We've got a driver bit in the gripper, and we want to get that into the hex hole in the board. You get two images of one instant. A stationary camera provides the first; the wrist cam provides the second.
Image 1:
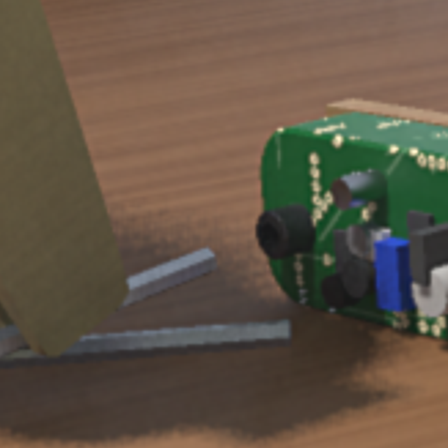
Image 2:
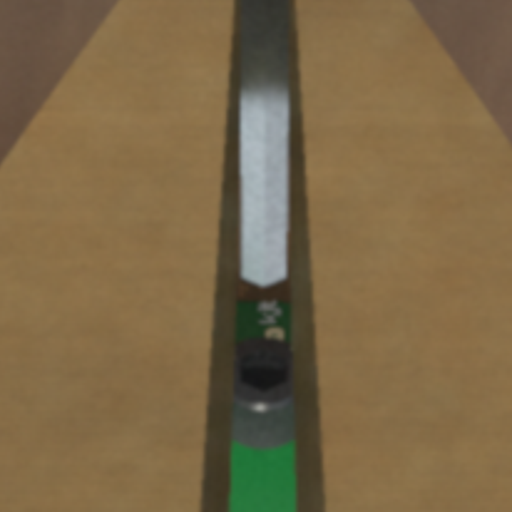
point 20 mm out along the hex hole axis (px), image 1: [173, 261]
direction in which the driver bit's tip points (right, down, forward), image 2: [-0.02, 0.81, 0.59]
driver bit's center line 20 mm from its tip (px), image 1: [111, 299]
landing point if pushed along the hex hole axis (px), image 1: [270, 243]
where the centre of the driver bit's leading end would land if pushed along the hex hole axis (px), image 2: [263, 358]
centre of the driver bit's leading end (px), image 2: [264, 270]
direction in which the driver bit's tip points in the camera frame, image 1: [0.69, -0.27, 0.67]
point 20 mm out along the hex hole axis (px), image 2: [264, 226]
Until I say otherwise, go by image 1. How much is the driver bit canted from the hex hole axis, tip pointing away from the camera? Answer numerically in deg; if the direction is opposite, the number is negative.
-2
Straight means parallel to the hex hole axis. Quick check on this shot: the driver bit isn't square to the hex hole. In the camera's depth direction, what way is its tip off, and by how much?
Toward the camera, 2°
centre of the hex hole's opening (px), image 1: [270, 235]
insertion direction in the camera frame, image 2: [-0.02, 0.74, 0.67]
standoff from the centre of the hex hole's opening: 13 mm
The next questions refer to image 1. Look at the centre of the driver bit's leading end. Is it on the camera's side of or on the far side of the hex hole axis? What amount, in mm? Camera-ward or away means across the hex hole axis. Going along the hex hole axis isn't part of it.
0 mm
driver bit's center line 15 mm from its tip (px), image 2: [264, 141]
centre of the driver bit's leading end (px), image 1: [210, 259]
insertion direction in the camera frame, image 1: [0.70, -0.17, 0.70]
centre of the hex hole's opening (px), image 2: [263, 370]
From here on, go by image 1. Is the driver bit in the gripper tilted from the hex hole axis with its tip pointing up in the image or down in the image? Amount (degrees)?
6° up
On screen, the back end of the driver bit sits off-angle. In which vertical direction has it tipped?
Down
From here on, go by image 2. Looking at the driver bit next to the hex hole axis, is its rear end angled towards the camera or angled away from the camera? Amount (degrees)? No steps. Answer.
6° away
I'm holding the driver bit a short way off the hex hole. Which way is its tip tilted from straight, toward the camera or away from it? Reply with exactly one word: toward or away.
toward
